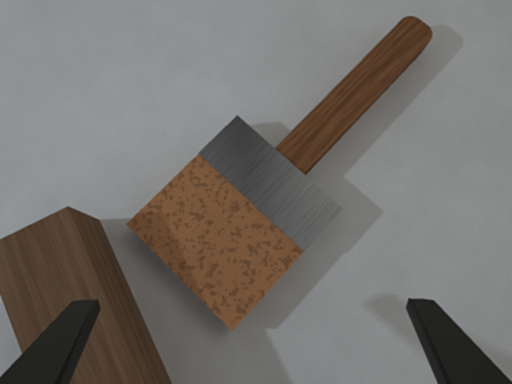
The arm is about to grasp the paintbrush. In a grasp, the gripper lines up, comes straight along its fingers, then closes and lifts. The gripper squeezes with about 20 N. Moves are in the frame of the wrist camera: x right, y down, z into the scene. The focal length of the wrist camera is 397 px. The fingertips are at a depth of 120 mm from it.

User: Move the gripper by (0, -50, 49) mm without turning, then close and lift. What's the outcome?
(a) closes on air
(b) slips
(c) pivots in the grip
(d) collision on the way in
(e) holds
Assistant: a
